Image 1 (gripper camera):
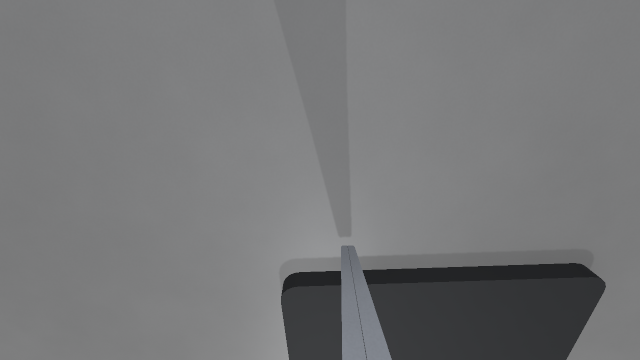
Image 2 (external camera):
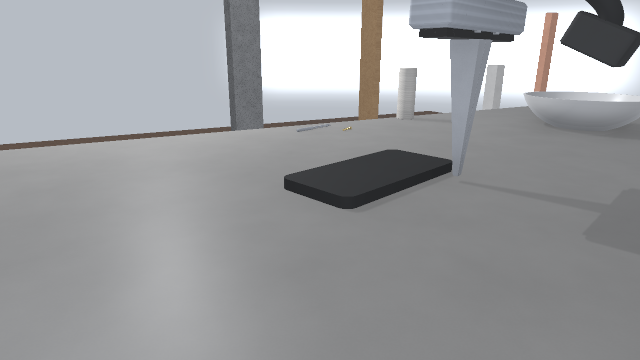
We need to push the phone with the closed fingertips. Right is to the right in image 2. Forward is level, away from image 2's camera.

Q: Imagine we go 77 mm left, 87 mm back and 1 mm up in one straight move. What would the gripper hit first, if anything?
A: Nothing
